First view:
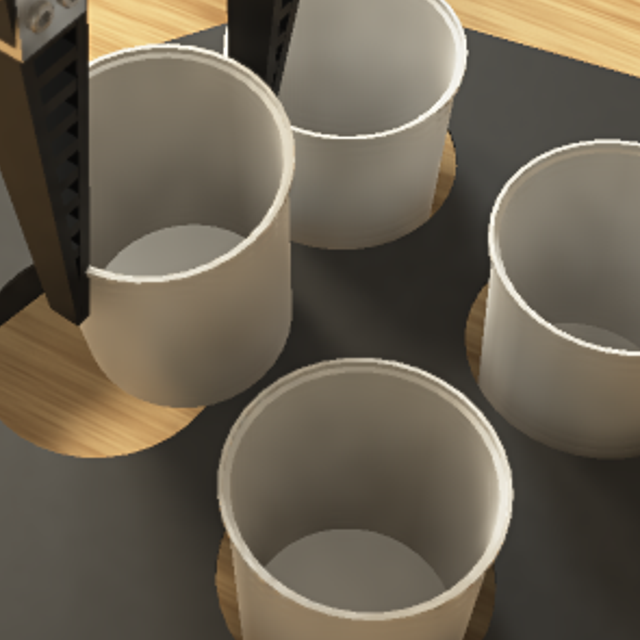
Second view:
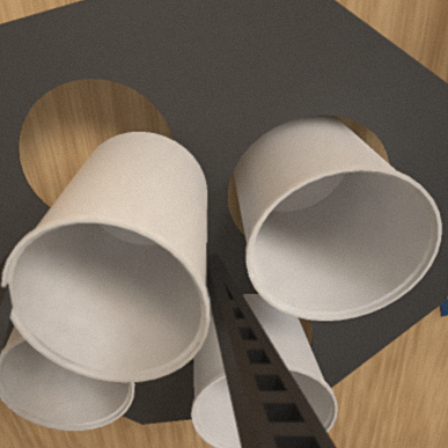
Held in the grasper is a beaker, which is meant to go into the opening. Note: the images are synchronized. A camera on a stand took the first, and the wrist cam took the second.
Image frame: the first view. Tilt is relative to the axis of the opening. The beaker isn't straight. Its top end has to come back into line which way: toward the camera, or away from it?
away

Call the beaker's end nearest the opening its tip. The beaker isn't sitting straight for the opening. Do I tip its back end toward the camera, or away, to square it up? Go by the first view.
Away

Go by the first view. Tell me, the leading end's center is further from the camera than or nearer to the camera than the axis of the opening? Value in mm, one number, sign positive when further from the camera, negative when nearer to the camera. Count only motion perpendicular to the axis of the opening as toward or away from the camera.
5.0

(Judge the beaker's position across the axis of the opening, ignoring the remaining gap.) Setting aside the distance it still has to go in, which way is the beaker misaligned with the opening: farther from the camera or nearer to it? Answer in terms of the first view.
Farther
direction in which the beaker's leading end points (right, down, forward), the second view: [0.20, -0.54, 0.82]

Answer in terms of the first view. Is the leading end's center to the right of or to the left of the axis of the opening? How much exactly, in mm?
23.4 mm right

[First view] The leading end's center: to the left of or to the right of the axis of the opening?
right
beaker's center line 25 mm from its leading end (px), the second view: [132, 223]
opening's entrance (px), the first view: [101, 345]
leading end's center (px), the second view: [142, 192]
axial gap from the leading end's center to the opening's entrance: 3.6 mm
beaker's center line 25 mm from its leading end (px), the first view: [177, 266]
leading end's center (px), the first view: [188, 312]
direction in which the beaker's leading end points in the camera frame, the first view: [0.10, 0.51, 0.85]
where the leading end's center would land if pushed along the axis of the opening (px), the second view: [142, 188]

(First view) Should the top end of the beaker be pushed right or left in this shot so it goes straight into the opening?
Right.

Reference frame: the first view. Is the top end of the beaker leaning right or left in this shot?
Left.
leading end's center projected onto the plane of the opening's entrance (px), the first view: [188, 320]
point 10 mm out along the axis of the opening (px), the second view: [93, 169]
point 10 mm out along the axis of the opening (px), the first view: [98, 324]
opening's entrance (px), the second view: [95, 159]

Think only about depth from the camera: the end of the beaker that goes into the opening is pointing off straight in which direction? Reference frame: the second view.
Toward the camera

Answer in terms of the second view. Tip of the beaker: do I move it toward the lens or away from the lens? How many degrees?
Away from the lens, 2°
